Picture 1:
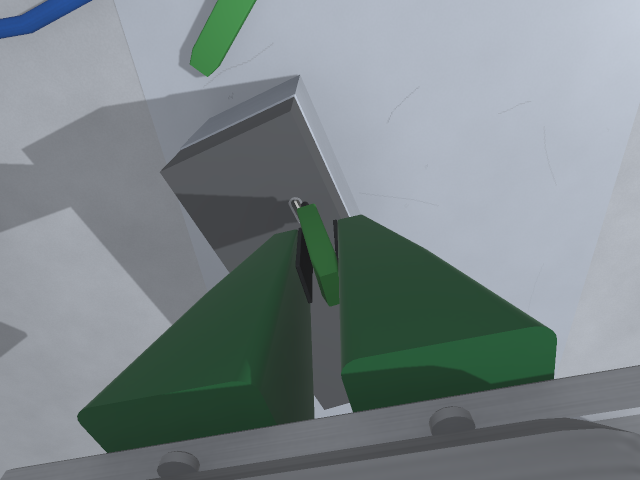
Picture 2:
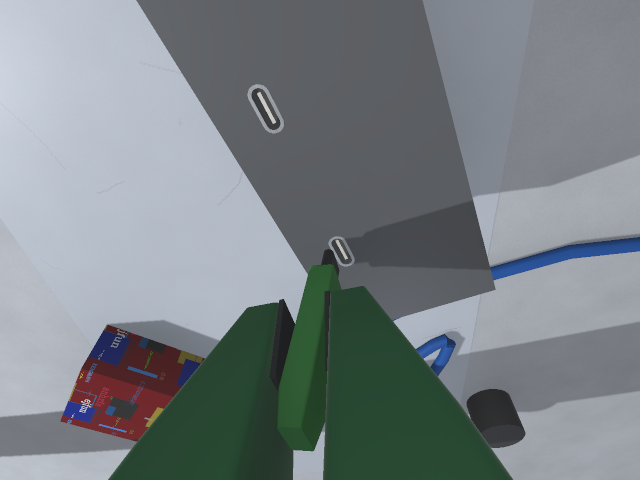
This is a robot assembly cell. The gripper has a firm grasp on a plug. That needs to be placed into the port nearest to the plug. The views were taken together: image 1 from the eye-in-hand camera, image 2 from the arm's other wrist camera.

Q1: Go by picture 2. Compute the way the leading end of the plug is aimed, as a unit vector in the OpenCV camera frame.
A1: [0.16, -0.64, 0.75]

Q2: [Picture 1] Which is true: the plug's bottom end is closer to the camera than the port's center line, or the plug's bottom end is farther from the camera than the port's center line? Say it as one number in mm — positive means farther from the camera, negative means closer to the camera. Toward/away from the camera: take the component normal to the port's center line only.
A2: -0.9

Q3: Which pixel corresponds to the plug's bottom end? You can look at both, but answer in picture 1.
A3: [307, 213]

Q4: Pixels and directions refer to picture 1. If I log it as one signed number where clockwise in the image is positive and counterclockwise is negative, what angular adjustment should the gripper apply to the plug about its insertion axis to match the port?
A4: -10°

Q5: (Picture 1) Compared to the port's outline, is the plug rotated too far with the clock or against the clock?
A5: with

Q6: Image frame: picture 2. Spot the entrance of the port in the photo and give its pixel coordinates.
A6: [341, 251]

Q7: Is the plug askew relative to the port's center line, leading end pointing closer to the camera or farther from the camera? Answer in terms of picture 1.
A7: farther

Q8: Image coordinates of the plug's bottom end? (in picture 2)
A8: [331, 261]

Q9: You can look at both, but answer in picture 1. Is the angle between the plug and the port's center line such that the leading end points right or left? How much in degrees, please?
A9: left, 9 degrees

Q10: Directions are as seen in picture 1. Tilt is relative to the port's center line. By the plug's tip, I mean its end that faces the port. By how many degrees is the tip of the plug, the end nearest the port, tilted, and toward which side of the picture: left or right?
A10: 9° to the left

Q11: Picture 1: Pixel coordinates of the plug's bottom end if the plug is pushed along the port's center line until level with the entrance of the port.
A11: [307, 209]

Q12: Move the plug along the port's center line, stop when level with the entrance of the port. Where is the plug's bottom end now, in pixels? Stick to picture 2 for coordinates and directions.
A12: [331, 253]

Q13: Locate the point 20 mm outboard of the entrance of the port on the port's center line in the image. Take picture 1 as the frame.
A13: [296, 243]

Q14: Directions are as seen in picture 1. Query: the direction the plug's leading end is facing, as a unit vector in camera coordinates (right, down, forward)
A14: [-0.16, -0.45, 0.88]

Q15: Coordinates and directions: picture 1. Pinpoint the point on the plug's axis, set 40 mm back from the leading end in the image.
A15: [331, 282]

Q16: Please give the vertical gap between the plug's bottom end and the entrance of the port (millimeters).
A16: 2.9 mm

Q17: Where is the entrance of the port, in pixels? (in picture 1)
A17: [299, 210]

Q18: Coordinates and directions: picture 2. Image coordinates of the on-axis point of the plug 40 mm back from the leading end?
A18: [299, 421]

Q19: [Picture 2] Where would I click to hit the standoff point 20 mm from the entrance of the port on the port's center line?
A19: [345, 310]

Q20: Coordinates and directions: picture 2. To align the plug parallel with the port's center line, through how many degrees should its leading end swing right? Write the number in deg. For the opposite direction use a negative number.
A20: -9

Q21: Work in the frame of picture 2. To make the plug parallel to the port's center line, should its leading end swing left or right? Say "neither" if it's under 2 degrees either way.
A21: left

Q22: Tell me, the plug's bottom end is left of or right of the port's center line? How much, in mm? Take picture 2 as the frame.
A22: left, 2.6 mm

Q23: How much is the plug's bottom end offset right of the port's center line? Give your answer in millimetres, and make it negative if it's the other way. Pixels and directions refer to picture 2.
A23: -2.6
